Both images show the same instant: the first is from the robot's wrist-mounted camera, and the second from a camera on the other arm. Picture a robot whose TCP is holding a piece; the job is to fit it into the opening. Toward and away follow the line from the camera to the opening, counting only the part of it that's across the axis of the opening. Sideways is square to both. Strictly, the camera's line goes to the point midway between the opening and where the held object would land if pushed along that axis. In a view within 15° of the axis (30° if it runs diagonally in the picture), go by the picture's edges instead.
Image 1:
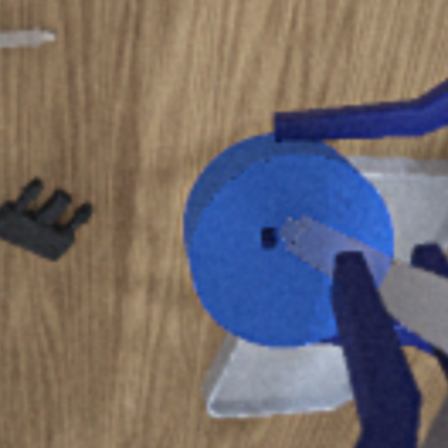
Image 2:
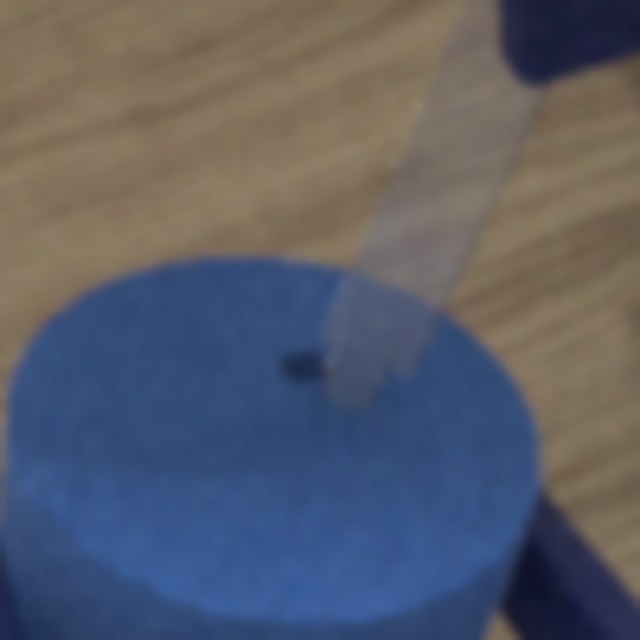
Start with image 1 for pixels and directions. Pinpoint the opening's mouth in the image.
(269, 238)
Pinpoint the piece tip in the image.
(289, 229)
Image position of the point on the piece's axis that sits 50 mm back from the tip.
(421, 300)
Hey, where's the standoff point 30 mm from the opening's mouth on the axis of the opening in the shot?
(302, 302)
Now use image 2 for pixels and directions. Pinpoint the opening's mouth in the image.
(308, 366)
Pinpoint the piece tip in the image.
(346, 391)
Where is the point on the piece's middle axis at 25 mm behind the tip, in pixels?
(470, 126)
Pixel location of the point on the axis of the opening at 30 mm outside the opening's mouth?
(372, 1)
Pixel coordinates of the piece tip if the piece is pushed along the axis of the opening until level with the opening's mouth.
(345, 397)
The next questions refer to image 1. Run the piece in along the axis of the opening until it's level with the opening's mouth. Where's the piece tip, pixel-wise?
(289, 228)
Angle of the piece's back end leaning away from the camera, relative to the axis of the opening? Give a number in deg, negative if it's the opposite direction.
-2
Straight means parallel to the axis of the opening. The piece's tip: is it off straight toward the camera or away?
Away, by 2°.
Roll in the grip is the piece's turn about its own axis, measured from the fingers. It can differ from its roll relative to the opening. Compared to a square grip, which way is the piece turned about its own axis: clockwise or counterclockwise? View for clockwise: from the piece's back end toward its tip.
clockwise
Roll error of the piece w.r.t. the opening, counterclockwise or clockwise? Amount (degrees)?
Unclear from this view: probably between 50° clockwise and 15° clockwise. A closer look or another angle would help.
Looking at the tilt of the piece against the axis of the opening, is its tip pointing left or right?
left
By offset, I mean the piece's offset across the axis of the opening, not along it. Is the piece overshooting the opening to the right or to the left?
right
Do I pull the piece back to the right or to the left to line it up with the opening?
left
